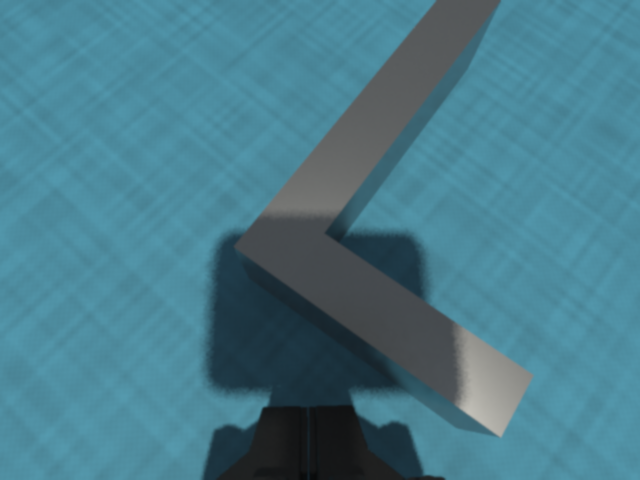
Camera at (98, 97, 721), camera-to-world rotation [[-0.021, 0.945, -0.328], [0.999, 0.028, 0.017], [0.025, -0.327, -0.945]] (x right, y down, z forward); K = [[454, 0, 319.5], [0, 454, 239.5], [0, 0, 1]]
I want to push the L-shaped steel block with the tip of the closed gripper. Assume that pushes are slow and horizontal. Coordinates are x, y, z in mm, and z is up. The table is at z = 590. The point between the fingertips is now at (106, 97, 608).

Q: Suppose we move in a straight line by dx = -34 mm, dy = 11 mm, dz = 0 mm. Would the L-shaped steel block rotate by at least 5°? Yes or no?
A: No

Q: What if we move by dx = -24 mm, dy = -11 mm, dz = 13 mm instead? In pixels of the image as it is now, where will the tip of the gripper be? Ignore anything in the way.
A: (261, 313)
